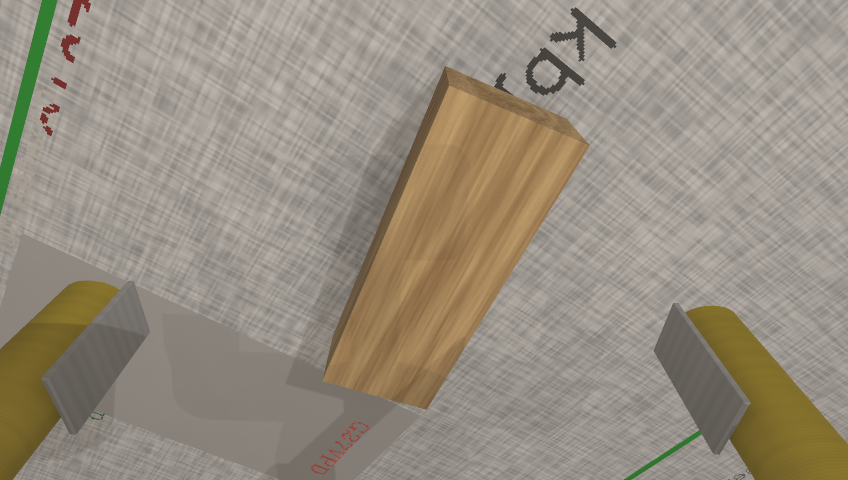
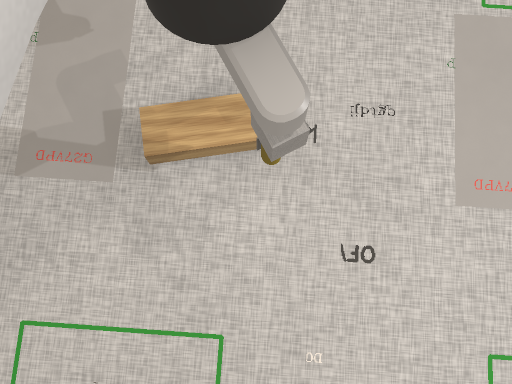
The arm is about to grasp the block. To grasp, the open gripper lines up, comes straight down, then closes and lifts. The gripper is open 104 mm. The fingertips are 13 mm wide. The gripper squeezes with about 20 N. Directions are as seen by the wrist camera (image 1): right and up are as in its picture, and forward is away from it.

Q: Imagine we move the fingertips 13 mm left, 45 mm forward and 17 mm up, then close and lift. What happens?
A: It's held firmly, and lifts cleanly.

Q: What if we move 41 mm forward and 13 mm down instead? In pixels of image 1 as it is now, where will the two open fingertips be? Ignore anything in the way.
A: [229, 330] and [590, 344]

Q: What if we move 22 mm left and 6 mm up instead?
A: [31, 274] and [554, 295]

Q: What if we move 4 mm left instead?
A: [122, 306] and [642, 327]

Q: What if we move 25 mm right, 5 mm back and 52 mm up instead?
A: [263, 31] and [804, 62]

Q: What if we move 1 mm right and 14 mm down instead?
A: [147, 377] and [666, 395]

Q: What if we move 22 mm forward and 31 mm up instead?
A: [196, 165] and [617, 185]
